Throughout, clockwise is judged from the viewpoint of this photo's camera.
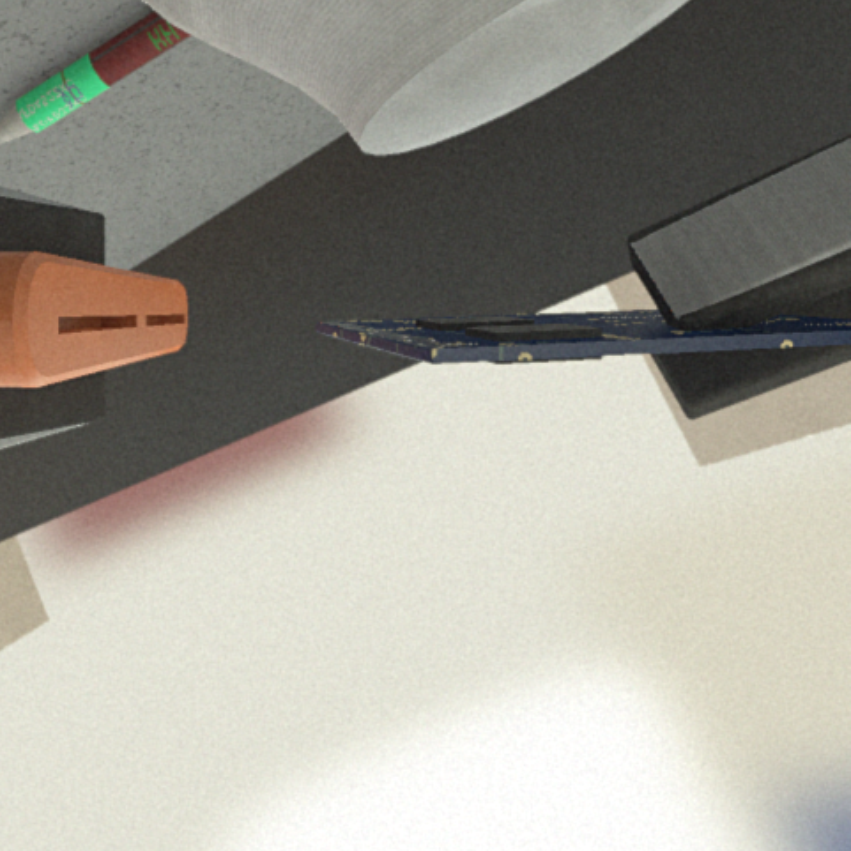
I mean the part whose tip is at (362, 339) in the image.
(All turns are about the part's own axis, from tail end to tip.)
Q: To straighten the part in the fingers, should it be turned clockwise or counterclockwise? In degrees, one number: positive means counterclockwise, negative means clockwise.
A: +32

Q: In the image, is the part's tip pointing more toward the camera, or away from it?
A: Toward
